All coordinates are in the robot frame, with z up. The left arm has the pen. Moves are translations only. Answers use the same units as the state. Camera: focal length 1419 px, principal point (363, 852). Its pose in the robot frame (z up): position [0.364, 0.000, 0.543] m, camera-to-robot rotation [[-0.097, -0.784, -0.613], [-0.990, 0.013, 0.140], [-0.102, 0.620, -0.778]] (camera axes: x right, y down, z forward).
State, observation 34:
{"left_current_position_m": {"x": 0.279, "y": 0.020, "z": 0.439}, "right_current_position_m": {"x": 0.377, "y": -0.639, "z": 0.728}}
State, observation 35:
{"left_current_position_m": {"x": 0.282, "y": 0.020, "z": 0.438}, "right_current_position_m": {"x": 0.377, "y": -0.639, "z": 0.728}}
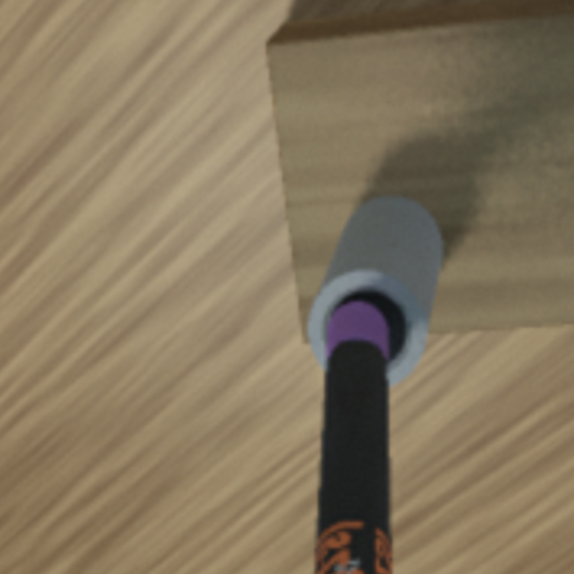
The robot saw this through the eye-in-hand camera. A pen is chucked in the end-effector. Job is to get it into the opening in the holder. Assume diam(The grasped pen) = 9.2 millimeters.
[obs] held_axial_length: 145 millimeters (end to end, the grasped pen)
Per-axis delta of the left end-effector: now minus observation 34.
{"x": 0.003, "y": 0.000, "z": -0.001}
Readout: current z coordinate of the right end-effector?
0.728 m
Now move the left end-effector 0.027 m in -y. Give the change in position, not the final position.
{"x": 0.000, "y": -0.027, "z": 0.000}
